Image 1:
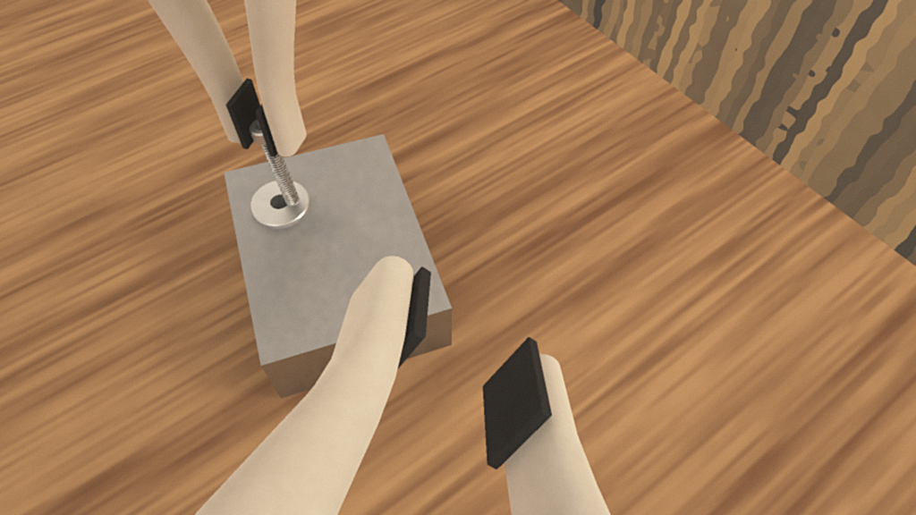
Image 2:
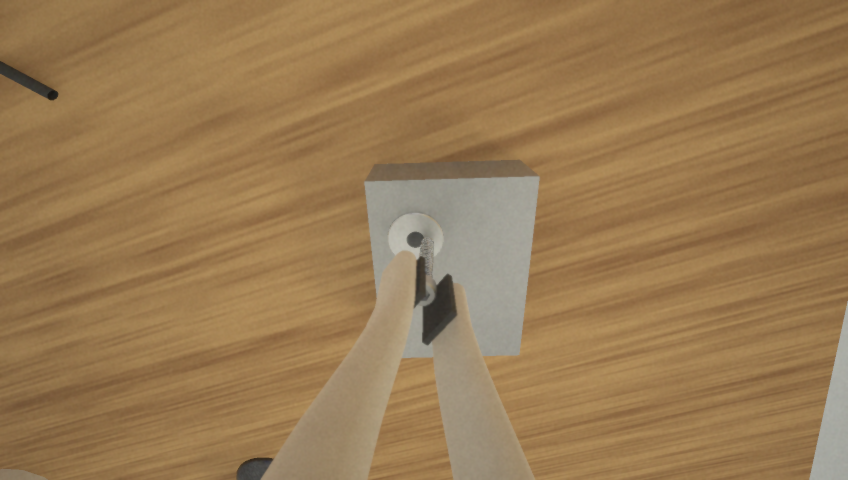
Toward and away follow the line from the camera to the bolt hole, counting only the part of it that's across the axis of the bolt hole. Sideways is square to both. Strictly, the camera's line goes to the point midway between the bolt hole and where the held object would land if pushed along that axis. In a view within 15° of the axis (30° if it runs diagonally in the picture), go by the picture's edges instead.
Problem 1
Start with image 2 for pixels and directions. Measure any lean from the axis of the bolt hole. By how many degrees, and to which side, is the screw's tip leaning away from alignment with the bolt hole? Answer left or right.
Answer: 3 degrees, right

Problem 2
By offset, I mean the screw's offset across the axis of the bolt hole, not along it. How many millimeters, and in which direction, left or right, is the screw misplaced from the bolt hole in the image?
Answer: 4.5 mm, right

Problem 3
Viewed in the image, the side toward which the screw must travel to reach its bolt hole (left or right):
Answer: Left

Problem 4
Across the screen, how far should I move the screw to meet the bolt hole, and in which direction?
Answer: 4.5 mm to the left

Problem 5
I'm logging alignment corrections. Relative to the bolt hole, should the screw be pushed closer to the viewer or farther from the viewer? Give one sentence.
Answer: It should be pushed closer to the viewer.

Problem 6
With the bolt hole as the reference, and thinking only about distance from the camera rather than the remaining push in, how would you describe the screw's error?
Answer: Further from the camera than the target

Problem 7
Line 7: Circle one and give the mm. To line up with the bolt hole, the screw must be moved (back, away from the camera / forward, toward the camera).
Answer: Forward, toward the camera, 1.2 mm
